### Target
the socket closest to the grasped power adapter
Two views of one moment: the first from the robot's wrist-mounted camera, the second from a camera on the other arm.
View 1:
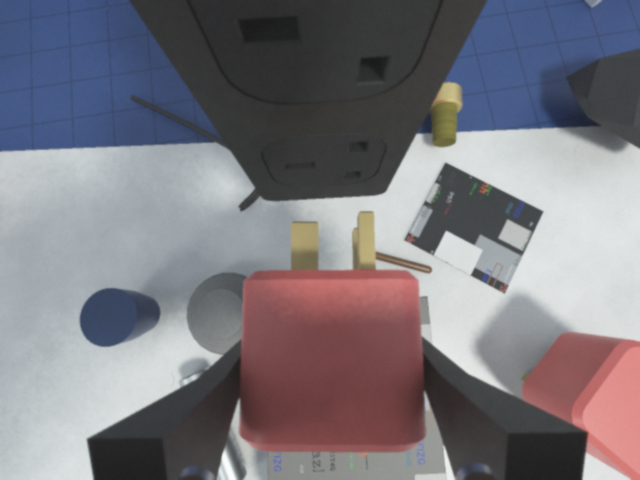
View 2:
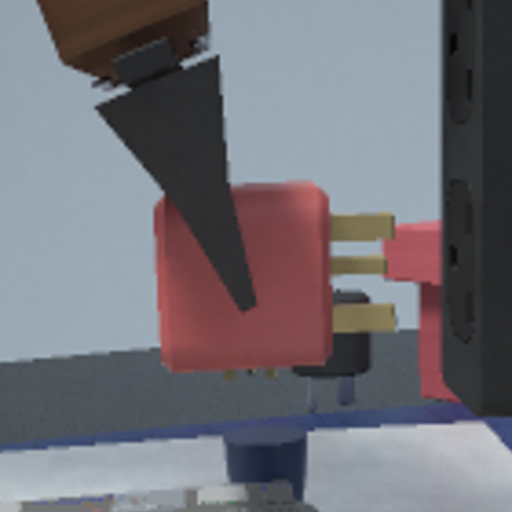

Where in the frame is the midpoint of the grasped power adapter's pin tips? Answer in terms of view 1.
(329, 222)

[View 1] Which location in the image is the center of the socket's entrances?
(324, 165)

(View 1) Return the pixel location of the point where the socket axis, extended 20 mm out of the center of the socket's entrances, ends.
(327, 228)

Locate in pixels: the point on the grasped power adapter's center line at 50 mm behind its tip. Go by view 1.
(331, 398)

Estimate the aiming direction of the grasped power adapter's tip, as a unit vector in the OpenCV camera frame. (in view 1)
[0.00, -0.99, 0.16]

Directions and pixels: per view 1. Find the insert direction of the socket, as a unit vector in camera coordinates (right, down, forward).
[-0.05, -0.98, 0.17]

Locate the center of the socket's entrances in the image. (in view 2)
(460, 259)

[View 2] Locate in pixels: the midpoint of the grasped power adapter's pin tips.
(390, 267)

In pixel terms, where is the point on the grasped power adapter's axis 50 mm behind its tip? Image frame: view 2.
(187, 276)

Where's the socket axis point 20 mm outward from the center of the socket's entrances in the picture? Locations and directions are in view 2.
(380, 262)

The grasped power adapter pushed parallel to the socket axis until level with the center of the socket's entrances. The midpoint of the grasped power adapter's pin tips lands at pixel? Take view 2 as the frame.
(460, 265)

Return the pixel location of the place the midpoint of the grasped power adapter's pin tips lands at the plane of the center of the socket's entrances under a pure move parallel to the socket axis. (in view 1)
(326, 166)

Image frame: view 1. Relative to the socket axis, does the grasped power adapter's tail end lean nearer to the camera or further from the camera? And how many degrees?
0°

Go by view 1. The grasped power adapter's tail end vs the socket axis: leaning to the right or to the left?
Left

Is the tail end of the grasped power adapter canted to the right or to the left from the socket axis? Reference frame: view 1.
Left
